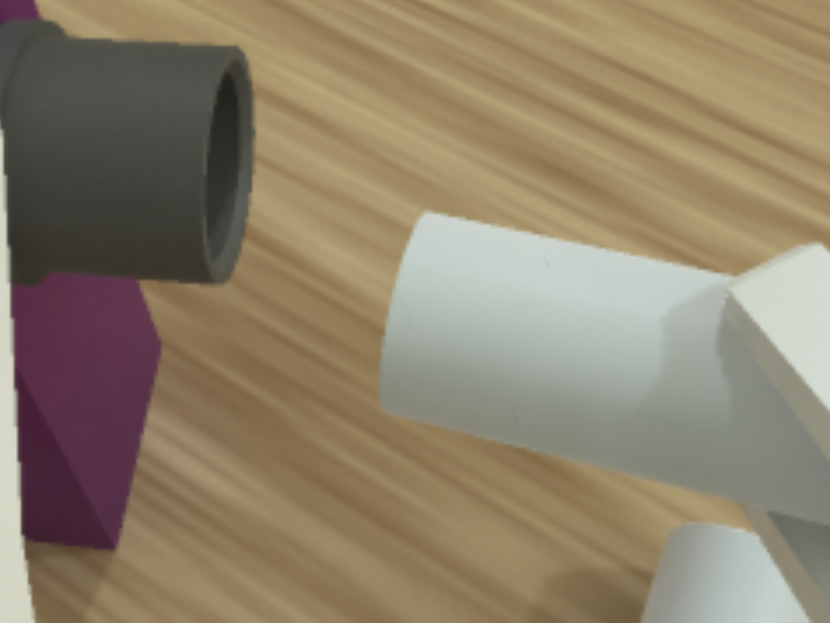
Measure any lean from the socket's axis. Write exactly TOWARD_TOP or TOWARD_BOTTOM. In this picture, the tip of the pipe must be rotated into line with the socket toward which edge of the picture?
TOWARD_BOTTOM
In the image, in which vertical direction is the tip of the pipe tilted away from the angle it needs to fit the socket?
Up
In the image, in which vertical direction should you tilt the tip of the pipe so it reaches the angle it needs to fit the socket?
Down
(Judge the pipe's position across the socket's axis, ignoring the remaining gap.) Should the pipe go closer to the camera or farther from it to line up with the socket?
Farther
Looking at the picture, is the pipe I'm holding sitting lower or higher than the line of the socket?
lower
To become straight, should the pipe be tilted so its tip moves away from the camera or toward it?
It should be tilted so its tip moves toward the camera.
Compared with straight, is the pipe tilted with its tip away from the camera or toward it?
It's tilted with its tip away from the camera.
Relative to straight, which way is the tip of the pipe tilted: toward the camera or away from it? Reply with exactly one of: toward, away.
away
